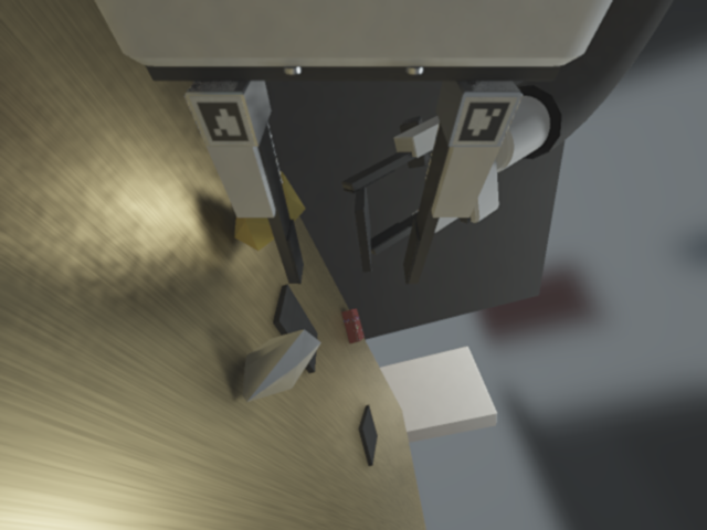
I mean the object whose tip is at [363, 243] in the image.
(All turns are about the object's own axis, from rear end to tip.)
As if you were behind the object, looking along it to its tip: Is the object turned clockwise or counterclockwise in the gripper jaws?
Counterclockwise
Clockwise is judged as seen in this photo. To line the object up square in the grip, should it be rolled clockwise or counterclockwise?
Counterclockwise
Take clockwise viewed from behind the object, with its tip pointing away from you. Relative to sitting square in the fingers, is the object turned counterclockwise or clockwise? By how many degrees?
Counterclockwise, 11 deg
